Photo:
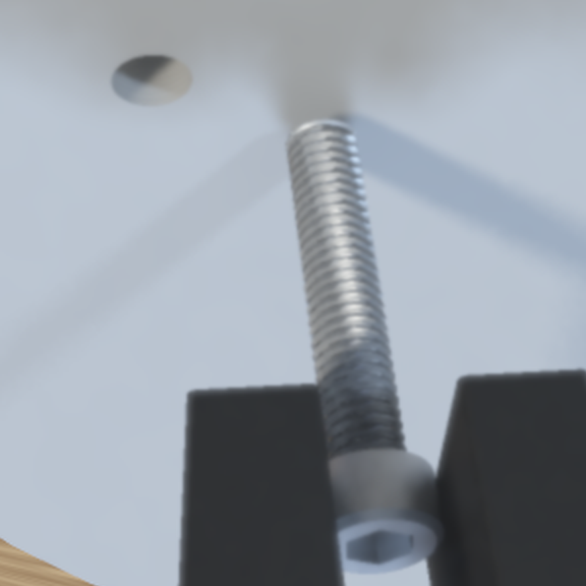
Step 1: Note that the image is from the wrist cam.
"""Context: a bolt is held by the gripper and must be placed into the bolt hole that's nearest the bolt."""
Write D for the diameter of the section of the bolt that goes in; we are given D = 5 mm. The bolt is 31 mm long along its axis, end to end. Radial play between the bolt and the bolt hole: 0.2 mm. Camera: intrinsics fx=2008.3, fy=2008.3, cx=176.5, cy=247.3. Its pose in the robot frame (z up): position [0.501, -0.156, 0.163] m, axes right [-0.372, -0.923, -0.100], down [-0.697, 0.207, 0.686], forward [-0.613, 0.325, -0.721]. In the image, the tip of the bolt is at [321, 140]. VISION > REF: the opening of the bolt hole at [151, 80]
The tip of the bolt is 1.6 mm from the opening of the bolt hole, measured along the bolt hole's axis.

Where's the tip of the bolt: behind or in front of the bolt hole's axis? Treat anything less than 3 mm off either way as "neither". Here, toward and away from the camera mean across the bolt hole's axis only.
behind
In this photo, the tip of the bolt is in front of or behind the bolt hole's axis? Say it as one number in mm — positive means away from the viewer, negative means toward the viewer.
5.8
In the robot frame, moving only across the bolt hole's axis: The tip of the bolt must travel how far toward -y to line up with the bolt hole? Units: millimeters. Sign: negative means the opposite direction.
-8.6
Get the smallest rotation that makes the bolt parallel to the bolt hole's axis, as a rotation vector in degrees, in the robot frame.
[-2, -1, -1]
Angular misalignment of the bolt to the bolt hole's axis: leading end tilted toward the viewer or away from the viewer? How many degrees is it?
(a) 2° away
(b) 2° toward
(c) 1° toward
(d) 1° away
a
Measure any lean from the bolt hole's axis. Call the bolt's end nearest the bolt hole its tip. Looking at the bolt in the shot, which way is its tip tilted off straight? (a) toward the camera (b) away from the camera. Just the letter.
b
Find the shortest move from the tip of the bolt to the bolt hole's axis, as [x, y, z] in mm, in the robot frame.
[8.6, 8.6, 2.7]
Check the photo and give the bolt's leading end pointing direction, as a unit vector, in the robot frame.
[0.23, 0.09, -0.97]
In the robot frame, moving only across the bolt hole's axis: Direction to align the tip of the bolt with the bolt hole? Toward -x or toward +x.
+x
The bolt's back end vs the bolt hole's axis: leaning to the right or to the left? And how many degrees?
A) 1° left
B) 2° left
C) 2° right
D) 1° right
C
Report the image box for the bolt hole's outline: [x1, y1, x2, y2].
[111, 54, 192, 106]
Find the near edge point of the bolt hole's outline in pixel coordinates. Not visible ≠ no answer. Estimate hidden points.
[148, 54]
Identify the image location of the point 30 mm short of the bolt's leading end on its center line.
[377, 533]
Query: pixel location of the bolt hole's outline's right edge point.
[192, 77]
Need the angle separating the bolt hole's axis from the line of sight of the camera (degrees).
51°
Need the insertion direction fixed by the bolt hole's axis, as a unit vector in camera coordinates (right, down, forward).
[-0.04, -0.83, 0.56]
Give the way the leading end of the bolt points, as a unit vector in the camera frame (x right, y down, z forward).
[-0.07, -0.80, 0.59]
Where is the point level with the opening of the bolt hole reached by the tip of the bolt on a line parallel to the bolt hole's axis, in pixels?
[319, 121]
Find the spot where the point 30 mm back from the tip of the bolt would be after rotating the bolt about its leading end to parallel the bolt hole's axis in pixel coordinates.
[363, 542]
